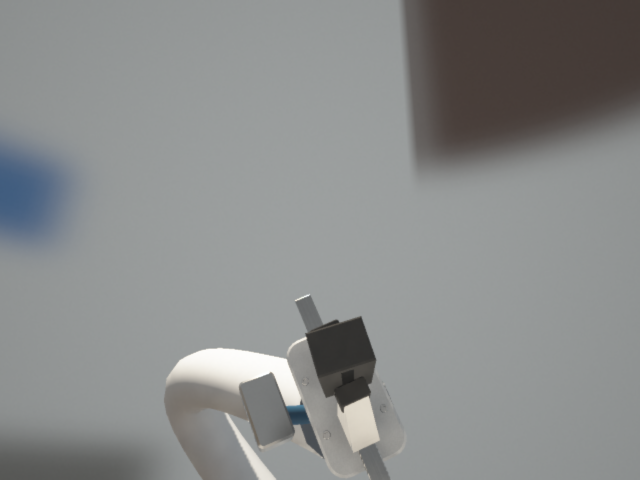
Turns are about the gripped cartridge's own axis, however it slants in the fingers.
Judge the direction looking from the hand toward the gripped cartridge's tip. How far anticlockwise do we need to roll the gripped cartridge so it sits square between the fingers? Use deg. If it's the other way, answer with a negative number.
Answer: -6

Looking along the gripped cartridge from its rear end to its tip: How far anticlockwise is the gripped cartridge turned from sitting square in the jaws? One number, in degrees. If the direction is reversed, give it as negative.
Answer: 6

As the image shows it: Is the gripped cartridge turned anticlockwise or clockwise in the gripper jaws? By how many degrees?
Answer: 6° clockwise

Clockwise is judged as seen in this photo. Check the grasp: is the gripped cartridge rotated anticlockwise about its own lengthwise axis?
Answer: no
